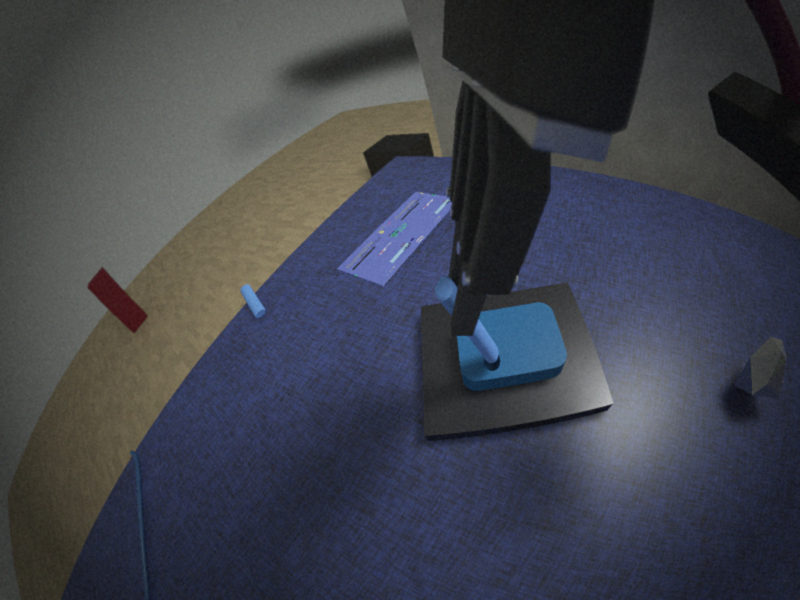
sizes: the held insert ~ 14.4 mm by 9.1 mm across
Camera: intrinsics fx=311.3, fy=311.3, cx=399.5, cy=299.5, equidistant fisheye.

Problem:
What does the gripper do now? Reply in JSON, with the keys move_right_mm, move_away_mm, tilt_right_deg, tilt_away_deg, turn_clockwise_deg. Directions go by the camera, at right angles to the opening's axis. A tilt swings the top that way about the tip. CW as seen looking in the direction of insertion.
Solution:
{"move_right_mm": -0.1, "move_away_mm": 1.4, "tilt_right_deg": 18, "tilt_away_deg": 2, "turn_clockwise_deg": 0}

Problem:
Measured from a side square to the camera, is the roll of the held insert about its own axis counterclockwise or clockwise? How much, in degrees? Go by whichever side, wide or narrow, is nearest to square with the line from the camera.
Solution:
Clockwise, 22°

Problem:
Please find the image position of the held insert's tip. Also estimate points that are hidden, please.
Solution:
(491, 353)

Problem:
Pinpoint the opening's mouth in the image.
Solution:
(491, 359)

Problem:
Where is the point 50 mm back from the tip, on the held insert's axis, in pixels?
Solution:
(457, 306)

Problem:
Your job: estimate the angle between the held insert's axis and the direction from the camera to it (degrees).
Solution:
33°

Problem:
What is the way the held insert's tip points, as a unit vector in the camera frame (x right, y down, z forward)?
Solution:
[0.54, 0.57, 0.62]

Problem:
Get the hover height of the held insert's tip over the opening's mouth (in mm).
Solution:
11 mm

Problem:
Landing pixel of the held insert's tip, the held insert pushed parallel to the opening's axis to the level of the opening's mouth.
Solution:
(491, 361)

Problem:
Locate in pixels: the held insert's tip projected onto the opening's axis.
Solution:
(491, 351)

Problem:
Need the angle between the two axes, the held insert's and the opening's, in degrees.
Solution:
18°
